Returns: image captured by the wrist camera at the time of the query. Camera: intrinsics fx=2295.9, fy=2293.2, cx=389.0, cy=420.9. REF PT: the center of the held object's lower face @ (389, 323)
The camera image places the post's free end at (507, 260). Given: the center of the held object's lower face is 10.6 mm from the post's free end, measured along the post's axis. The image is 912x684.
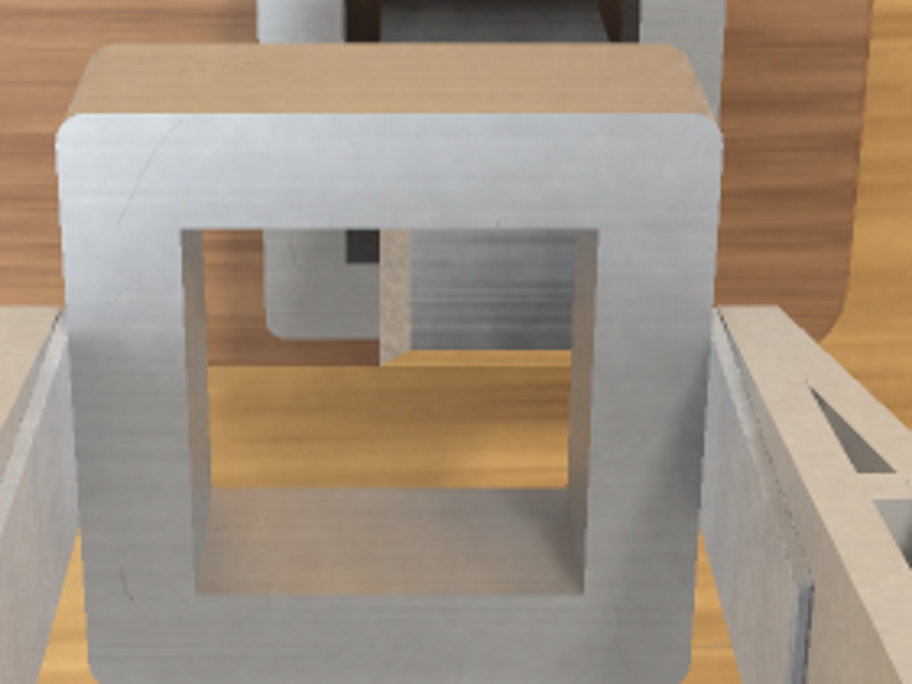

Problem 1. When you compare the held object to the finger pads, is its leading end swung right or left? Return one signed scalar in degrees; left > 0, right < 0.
0
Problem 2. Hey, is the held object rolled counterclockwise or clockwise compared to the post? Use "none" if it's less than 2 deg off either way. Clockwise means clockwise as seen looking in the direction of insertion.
none
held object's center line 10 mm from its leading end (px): (389, 391)
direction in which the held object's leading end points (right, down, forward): [0.00, -0.42, 0.91]
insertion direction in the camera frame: [0.00, -0.42, 0.91]
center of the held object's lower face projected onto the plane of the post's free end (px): (389, 261)
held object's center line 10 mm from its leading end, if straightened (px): (389, 391)
